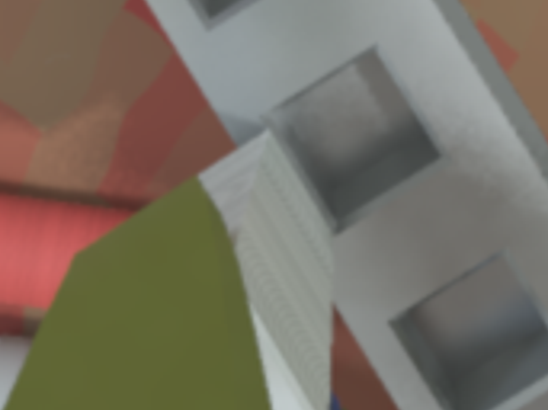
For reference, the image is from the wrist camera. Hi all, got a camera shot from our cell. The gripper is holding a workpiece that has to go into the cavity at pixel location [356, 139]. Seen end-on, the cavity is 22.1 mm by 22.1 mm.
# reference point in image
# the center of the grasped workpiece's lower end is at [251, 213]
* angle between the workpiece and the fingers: 9°
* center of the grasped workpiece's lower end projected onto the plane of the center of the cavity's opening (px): [251, 206]
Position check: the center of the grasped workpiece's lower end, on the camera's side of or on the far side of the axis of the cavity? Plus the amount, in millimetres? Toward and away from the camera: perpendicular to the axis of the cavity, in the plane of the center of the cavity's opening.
10 mm to the far side
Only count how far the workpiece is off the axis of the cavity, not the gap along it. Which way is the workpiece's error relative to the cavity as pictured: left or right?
Left
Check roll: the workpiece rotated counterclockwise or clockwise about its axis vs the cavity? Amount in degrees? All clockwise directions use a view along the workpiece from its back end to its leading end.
1° counterclockwise
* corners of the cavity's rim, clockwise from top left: [270, 118], [376, 52], [443, 159], [336, 226]
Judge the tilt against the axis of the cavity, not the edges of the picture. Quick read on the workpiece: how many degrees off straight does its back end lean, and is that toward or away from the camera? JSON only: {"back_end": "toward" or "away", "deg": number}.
{"back_end": "toward", "deg": 8}
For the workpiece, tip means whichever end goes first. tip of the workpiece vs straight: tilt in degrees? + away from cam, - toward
+8°
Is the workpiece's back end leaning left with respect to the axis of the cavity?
yes
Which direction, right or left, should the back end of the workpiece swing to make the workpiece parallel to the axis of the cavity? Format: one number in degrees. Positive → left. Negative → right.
-3
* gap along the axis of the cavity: 3 mm
